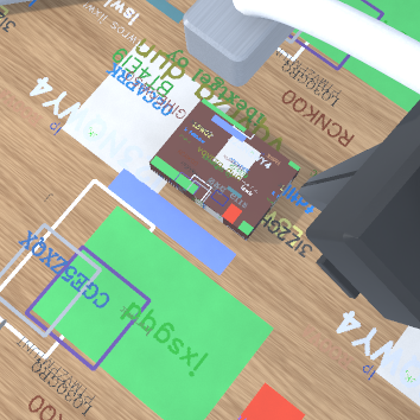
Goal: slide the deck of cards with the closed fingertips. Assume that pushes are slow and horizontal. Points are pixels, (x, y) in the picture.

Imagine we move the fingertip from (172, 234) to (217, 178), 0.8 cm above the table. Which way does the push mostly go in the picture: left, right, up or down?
up

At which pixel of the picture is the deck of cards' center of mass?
(224, 168)

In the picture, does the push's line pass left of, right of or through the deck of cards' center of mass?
Through it

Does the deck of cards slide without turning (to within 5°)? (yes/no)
yes
